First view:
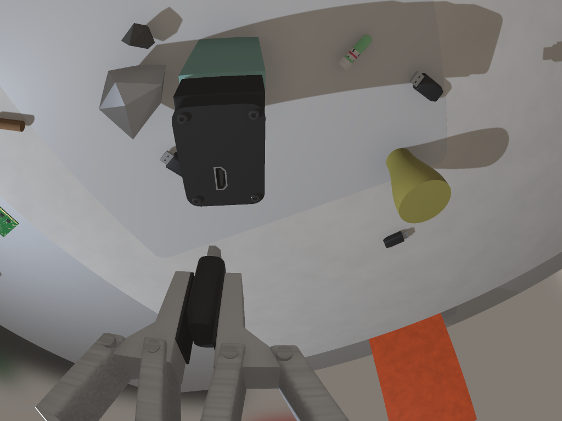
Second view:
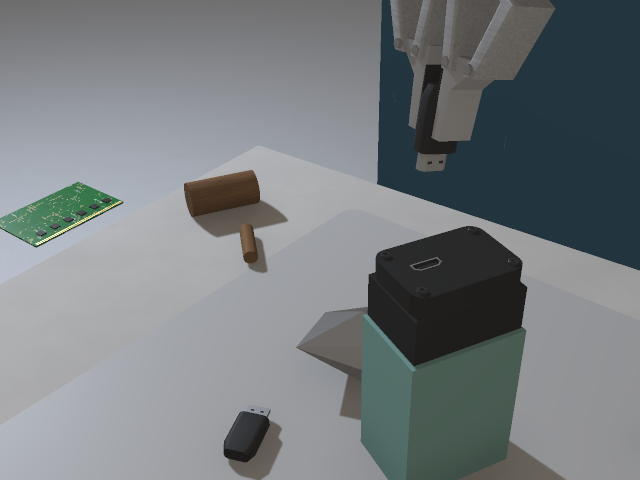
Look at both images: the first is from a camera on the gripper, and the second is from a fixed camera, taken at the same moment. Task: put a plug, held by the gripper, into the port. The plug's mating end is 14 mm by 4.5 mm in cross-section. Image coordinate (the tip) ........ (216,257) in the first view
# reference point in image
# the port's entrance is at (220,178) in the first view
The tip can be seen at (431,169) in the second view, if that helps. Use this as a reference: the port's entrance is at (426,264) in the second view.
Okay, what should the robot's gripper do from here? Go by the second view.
Swing the plug's tail end 6° left and 10° toward the camera, pivoting on its tip. Move the plug 1.0 mm right. Then push it straight in.
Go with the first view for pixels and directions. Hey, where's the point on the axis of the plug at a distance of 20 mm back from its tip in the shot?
(209,293)
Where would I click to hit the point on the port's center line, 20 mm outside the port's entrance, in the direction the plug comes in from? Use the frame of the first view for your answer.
(219,204)
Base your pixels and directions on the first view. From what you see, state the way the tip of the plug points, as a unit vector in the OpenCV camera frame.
[-0.03, -0.57, 0.82]
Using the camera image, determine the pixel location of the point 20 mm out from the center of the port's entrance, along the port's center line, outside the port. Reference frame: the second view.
(429,229)
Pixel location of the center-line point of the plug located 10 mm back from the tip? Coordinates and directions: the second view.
(434,148)
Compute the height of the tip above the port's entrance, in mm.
51.7
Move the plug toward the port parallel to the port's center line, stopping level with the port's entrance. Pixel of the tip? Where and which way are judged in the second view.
(424,264)
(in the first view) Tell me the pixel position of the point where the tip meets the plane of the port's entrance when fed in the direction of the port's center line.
(220,180)
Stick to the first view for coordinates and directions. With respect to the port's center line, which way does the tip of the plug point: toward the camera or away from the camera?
Away
